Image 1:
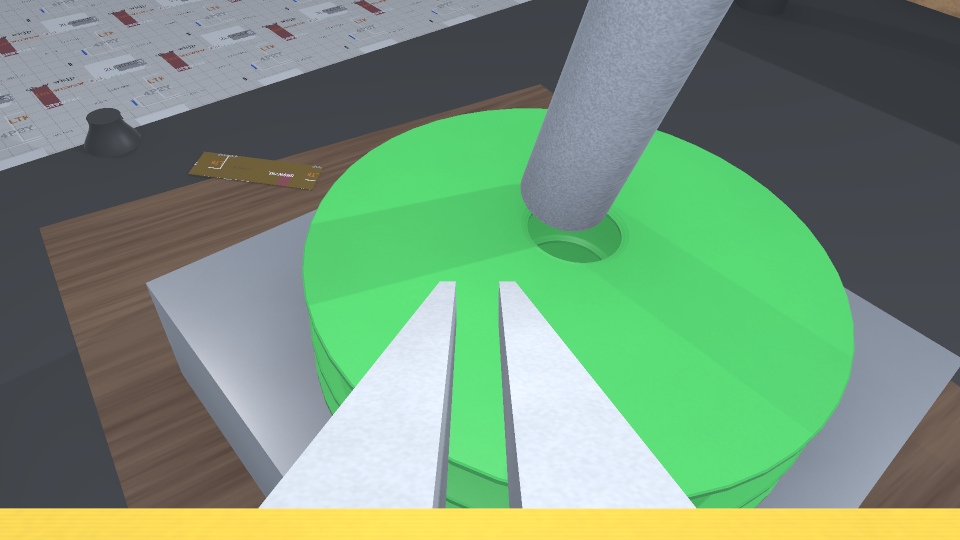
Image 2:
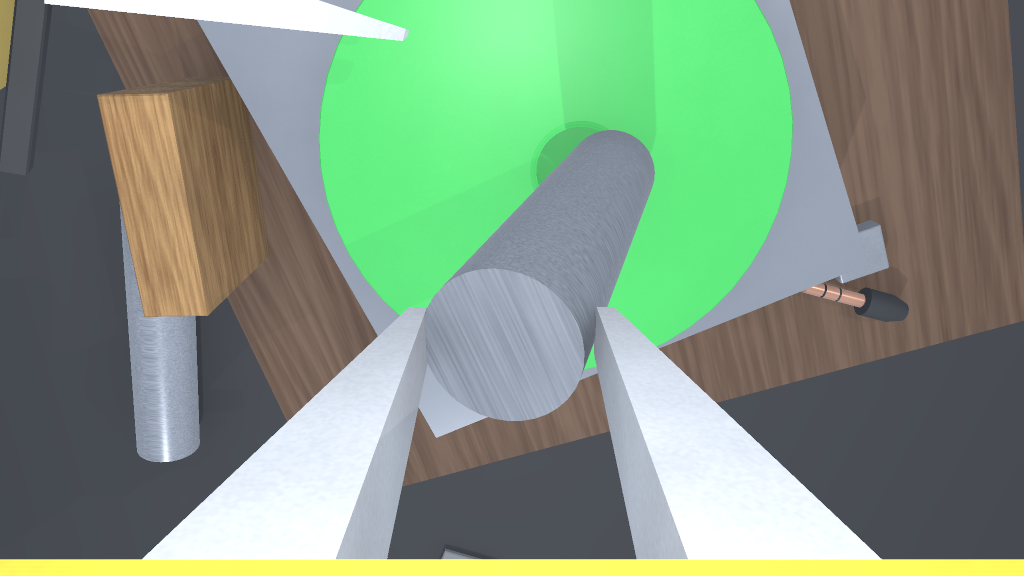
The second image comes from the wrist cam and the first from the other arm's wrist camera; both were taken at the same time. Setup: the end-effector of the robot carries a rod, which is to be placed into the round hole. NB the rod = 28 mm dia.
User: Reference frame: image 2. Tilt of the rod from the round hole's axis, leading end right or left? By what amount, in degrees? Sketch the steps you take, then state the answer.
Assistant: Leading end at x=610, y=173
50 mm back along its center line: x=583, y=217
If it were straight, that would be at x=635, y=212
The difference has a component of 51.1 px left
At about 3.85 px/mm, that's 51.1 / 3.85 = 13.3 mm
Its back end leans asin(13.3 / 50) = 15° that way, so its leading end points right
So: 15 degrees right

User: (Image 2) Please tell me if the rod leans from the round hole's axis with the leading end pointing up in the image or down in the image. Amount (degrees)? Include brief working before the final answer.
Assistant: Leading end at x=610, y=173
50 mm back along its center line: x=583, y=217
If it were straight, that would be at x=635, y=212
The difference has a component of 6.0 px down in the image
At about 3.75 px/mm, that's 6.0 / 3.75 = 1.6 mm
Its back end leans asin(1.6 / 50) = 2° that way, so its leading end points up in the image
So: 2 degrees up

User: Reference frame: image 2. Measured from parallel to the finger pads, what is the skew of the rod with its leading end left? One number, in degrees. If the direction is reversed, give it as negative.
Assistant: -15

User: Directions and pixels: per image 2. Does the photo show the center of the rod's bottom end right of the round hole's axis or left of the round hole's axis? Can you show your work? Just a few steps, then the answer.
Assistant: Leading end at x=610, y=173, round hole at x=579, y=171
Gap along the axis ≈ 5.8 mm
Pushed straight in, it lands at x=608, y=170
Its miss has a component of 28.7 px right
Scale that way ≈ 3.03 px/mm
Offset = 28.7 / 3.03 = 9.5 mm
So: Right
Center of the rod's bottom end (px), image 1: x=565, y=193
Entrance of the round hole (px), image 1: x=574, y=227
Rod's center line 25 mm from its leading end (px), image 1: x=591, y=137
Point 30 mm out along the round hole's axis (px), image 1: x=594, y=143
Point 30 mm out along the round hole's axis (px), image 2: x=588, y=191
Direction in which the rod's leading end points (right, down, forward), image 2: [0.27, -0.37, 0.89]
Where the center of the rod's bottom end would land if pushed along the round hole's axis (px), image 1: x=561, y=208

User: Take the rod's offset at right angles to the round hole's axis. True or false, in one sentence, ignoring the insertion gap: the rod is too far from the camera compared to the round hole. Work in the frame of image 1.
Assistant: True, it is too far from the camera.

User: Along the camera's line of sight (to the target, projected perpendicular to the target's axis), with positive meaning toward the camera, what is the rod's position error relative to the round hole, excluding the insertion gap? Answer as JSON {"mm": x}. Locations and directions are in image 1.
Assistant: {"mm": -8.0}
